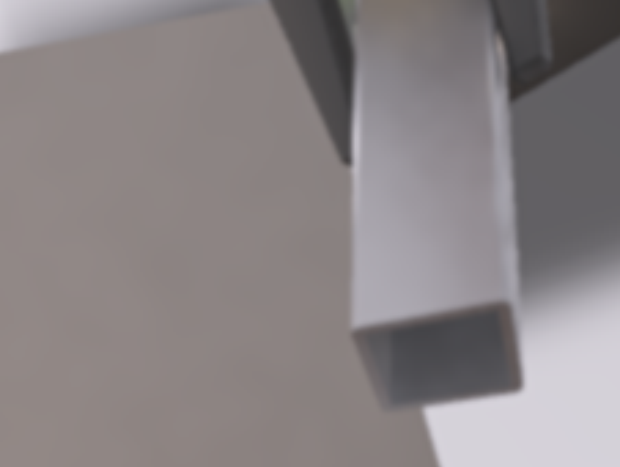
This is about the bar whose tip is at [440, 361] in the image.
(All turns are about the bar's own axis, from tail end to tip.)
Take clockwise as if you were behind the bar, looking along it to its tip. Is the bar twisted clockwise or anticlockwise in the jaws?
anticlockwise
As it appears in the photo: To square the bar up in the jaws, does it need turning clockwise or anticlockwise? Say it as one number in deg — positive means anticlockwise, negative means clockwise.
+18
